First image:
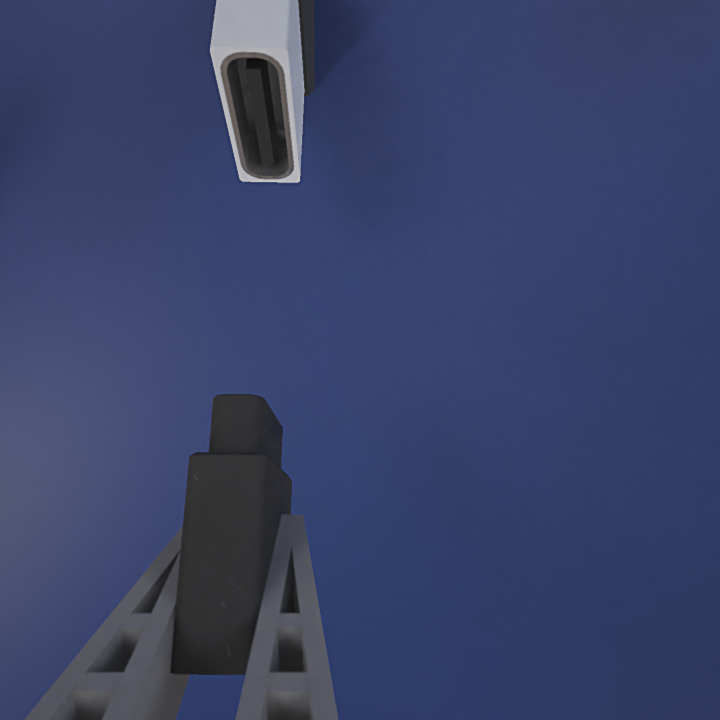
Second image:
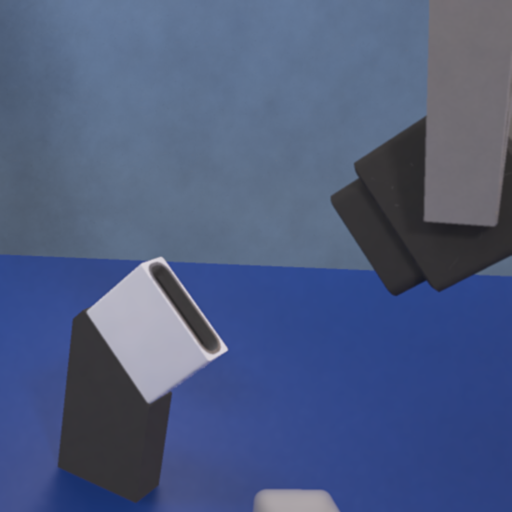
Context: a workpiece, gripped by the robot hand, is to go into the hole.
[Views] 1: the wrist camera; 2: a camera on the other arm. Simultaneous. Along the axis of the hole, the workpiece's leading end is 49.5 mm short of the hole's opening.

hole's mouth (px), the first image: (260, 123)
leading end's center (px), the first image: (251, 413)
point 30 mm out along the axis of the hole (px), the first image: (248, 268)
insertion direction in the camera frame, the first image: [0.00, -0.92, 0.39]
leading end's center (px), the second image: (364, 244)
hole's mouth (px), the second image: (184, 307)
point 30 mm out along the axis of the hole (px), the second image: (265, 243)
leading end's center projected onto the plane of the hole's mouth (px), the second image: (215, 351)
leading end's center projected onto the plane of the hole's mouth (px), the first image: (268, 177)

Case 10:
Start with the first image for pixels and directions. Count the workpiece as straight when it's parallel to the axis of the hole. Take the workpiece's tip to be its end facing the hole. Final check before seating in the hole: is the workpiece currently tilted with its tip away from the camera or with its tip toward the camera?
It is tilted with its tip 5° toward the camera.

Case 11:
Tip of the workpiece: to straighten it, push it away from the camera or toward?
Away

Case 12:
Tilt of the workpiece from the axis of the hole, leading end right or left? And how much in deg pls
left, 1°

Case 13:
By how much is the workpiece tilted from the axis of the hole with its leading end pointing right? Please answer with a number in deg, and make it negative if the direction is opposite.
-1

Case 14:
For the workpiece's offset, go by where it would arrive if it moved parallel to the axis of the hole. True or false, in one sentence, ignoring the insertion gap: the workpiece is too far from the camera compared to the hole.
True, it is too far from the camera.

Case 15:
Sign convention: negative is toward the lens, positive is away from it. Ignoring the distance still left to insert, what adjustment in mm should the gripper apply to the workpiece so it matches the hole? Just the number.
-14.4

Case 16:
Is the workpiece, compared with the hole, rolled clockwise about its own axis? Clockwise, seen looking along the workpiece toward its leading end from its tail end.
no

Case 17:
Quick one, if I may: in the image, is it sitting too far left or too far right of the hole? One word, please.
right

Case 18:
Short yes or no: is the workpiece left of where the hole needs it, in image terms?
No

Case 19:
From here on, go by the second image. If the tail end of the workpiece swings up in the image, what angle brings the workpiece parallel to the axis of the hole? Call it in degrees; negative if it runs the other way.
5

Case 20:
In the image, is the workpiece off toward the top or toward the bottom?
Bottom

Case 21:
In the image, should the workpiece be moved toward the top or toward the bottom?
Top
